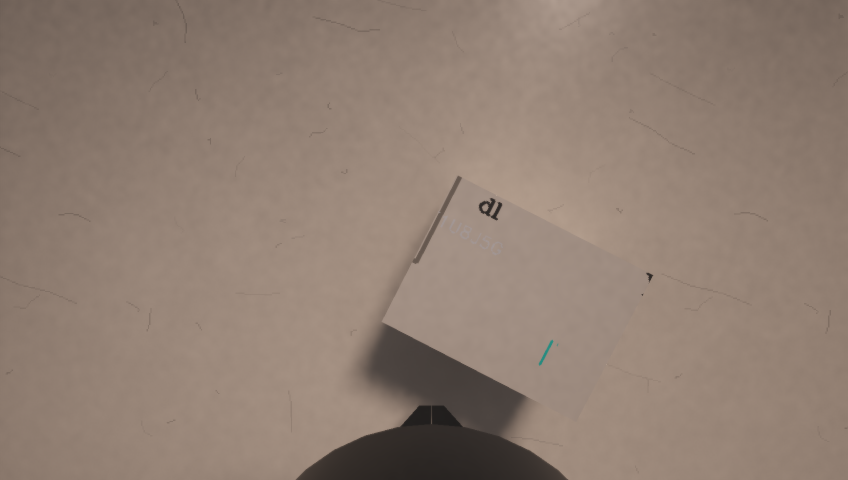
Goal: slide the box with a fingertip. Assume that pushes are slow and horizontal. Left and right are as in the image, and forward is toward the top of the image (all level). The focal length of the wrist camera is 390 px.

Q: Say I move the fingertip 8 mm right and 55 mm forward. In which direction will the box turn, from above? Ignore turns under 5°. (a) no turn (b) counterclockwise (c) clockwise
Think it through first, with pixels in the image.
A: The push goes from (431, 414) to (452, 267).
In the image, it goes mostly up.
The center of mass is at (504, 289). Projected to the push's height, it's at (499, 285).
The push's line passes left of the center of mass.
Pushing up, left of the center of mass, turns it clockwise.
Answer: c

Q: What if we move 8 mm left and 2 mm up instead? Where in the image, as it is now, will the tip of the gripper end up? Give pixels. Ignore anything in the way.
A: (411, 416)

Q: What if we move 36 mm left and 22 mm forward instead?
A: (335, 353)
